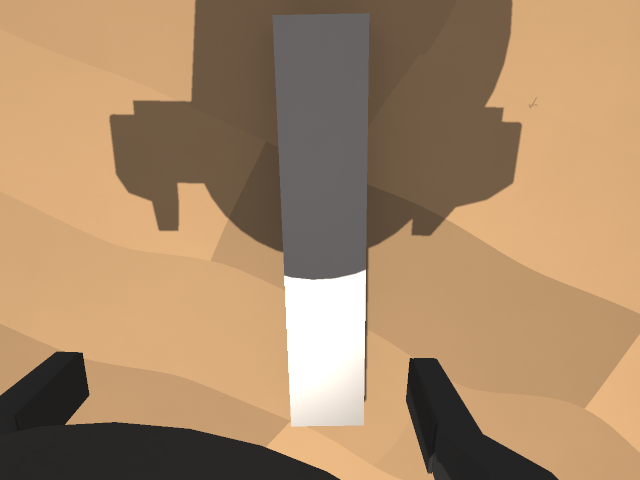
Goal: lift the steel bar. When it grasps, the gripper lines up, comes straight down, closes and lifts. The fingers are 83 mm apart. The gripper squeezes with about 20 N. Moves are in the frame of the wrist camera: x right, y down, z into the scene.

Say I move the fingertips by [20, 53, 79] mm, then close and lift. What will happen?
The fingers miss it, and close on air.
